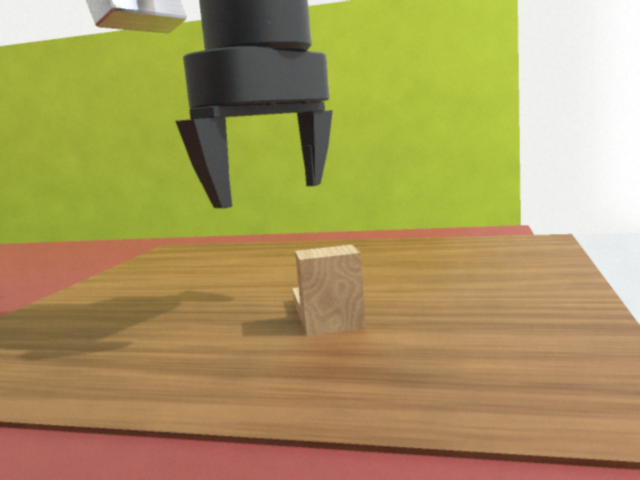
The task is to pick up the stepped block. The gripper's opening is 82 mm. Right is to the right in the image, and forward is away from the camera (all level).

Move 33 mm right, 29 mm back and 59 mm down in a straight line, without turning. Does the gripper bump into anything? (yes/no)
no
